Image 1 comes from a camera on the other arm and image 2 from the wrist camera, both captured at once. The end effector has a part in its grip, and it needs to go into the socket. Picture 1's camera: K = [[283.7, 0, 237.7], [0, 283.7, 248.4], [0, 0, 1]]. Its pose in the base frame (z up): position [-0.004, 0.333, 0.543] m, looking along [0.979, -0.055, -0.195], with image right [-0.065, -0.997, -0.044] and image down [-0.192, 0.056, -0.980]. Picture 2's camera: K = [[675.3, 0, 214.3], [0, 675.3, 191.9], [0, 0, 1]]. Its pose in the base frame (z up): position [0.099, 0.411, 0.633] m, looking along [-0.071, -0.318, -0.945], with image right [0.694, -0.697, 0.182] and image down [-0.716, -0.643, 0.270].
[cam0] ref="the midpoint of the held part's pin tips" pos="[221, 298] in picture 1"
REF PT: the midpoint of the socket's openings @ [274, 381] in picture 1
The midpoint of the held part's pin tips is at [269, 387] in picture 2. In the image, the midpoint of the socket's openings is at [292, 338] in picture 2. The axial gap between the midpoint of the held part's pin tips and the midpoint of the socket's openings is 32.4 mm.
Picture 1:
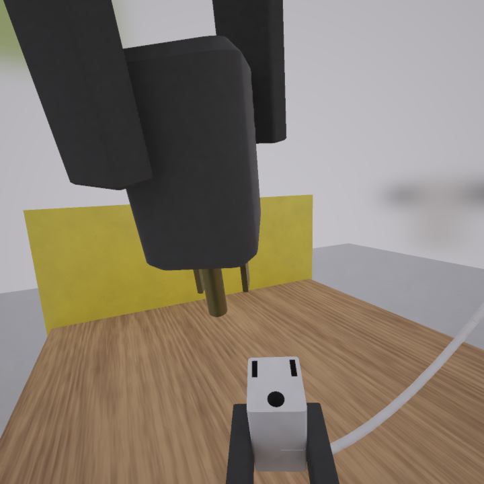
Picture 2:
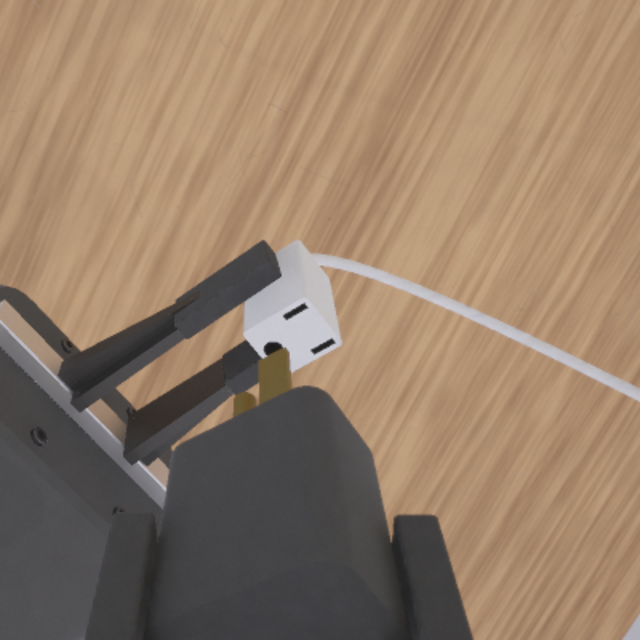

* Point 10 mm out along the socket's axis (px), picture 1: [273, 358]
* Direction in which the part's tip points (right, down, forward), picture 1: [0.10, 0.89, 0.44]
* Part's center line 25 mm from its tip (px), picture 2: [271, 483]
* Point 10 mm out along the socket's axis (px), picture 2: [294, 363]
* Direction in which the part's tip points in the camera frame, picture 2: [0.06, -0.39, 0.92]
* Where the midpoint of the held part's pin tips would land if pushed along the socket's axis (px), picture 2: [266, 302]
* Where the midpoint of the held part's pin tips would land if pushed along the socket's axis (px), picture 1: [234, 380]
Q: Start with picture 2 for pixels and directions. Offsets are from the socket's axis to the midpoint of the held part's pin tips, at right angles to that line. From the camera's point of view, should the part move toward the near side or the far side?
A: Toward the far side.
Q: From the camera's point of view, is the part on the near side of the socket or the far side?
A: The near side.
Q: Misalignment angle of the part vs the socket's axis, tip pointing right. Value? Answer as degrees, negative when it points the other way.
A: 0
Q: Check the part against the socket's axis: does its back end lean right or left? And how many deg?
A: 0°
